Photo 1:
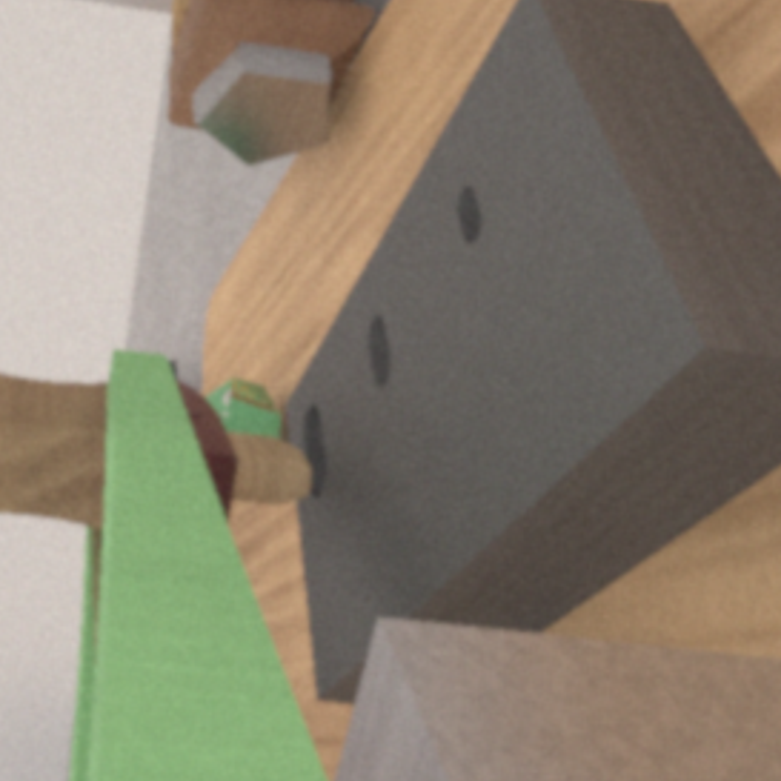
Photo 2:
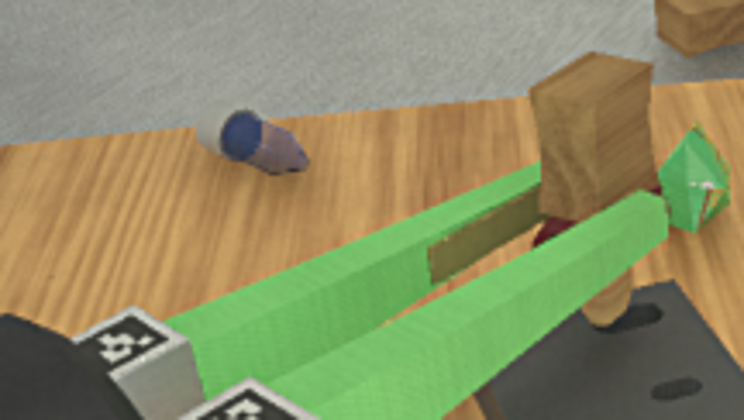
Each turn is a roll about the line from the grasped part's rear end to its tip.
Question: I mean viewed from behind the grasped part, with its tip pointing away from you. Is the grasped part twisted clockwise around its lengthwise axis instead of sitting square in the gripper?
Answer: no
